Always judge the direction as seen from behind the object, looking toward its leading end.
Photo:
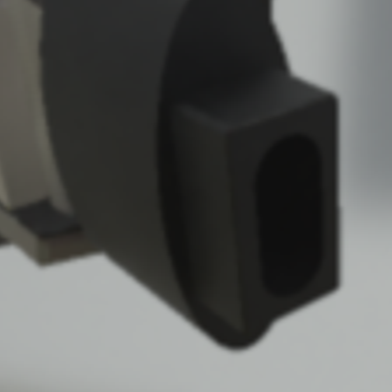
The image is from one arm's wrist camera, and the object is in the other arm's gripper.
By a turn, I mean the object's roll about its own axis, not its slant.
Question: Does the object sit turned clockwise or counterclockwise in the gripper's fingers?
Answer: Clockwise
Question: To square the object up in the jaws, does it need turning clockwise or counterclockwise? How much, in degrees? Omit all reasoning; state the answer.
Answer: Counterclockwise, 10°
